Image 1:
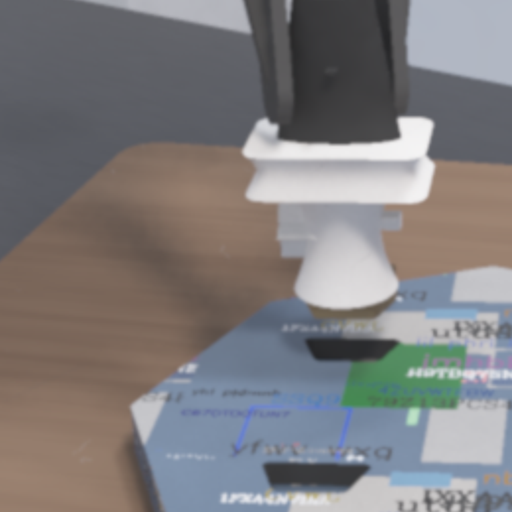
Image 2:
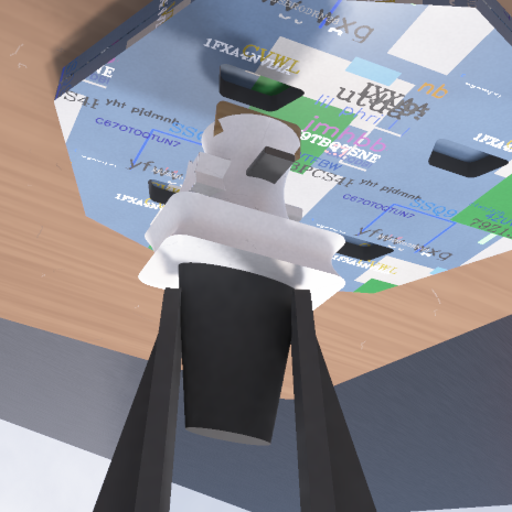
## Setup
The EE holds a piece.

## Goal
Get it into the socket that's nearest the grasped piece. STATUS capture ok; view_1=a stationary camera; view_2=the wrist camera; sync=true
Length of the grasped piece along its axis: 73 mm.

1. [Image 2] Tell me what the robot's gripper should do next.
It's lined up and straight, so push it straight in.

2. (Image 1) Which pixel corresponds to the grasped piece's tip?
x=347, y=309

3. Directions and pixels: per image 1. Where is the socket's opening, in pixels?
x=349, y=349

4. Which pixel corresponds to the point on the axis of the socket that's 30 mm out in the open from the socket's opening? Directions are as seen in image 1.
x=343, y=227

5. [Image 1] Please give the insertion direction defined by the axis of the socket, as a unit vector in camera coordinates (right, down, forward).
[0.04, 0.93, 0.35]

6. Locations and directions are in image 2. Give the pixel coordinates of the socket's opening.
x=255, y=90

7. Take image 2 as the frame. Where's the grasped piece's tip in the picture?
x=252, y=124

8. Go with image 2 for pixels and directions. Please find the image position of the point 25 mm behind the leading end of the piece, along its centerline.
x=245, y=214

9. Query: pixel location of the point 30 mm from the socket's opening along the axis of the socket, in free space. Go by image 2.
x=247, y=194

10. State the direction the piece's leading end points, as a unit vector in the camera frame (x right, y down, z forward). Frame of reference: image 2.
[0.08, -0.83, 0.55]

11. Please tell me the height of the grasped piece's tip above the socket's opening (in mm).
10.3

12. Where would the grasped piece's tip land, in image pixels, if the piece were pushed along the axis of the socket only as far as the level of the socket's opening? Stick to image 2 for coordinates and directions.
x=254, y=91

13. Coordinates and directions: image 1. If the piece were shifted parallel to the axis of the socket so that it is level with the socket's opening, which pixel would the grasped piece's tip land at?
x=349, y=350
